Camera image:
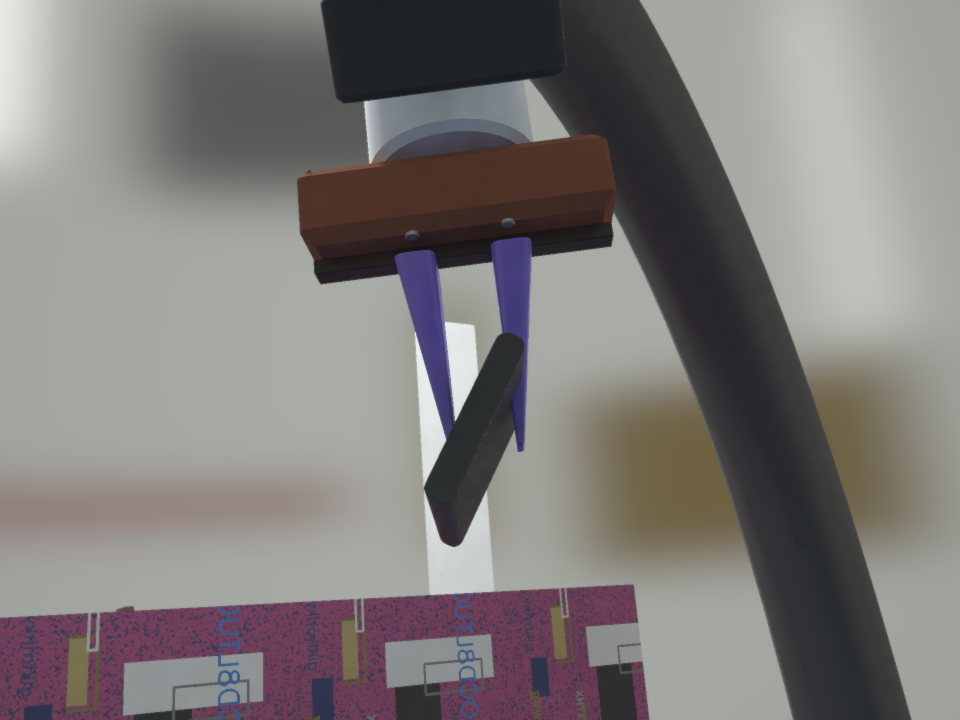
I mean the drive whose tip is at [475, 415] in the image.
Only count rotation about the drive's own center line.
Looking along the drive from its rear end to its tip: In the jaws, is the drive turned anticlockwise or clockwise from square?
Anticlockwise

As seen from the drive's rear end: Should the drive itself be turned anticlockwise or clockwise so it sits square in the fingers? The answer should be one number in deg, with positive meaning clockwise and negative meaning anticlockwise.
31

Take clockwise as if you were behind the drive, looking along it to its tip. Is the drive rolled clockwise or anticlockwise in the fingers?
Anticlockwise

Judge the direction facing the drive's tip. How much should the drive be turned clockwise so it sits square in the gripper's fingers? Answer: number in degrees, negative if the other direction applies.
-31
